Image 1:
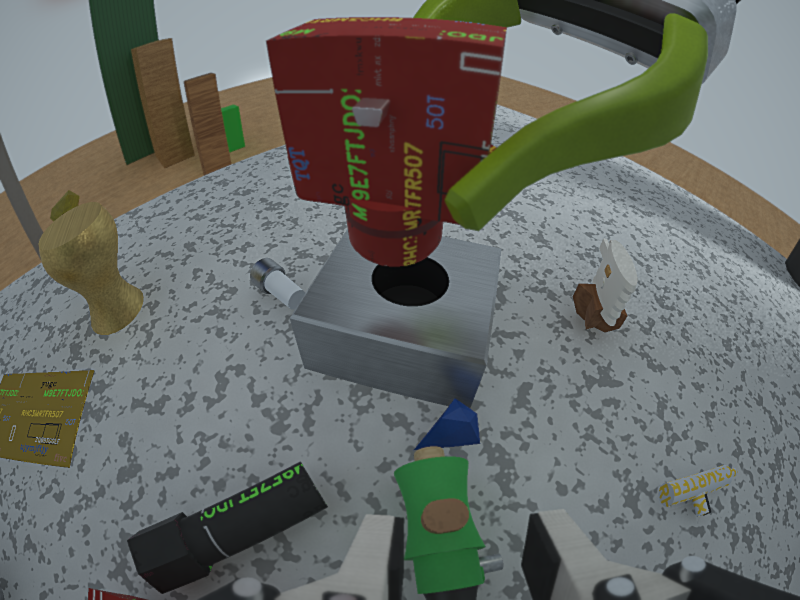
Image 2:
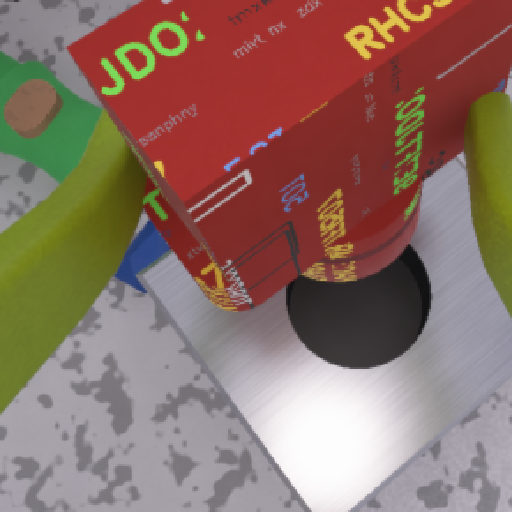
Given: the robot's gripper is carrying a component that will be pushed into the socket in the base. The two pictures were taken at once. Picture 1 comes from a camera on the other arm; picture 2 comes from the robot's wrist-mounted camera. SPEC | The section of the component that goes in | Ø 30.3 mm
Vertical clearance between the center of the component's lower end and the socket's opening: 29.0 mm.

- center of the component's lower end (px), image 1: (395, 234)
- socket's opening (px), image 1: (410, 278)
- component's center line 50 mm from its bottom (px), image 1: (391, 86)
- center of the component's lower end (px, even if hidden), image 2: (339, 205)
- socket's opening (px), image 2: (359, 294)
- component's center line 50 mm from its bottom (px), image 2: (319, 68)
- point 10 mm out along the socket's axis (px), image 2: (360, 285)
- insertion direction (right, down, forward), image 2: [-0.07, 0.34, 0.94]
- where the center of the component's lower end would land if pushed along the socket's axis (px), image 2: (337, 240)
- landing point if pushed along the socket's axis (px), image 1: (393, 296)

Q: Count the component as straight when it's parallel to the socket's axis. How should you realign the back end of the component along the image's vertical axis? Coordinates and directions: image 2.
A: Tilt it down

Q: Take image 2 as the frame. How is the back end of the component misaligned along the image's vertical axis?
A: Tilted up

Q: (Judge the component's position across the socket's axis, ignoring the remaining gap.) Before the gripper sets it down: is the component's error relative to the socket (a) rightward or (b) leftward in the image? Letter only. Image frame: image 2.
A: b

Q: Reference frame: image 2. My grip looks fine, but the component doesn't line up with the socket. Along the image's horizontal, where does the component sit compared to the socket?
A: To the left of it.

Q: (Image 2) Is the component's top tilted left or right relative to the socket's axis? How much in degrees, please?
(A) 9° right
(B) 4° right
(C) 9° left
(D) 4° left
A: D

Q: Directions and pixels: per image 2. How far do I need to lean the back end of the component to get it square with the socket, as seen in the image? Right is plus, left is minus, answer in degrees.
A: 4°

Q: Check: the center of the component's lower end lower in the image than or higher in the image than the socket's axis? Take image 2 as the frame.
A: higher

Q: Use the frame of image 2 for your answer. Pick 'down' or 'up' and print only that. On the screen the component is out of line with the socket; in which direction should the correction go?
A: down

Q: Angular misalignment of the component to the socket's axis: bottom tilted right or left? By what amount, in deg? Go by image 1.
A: right, 2°

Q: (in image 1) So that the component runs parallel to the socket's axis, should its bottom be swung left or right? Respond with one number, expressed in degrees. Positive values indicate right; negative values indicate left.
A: -2

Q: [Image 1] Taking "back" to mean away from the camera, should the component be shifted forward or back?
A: back

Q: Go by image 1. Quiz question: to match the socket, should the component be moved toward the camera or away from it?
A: Away from it
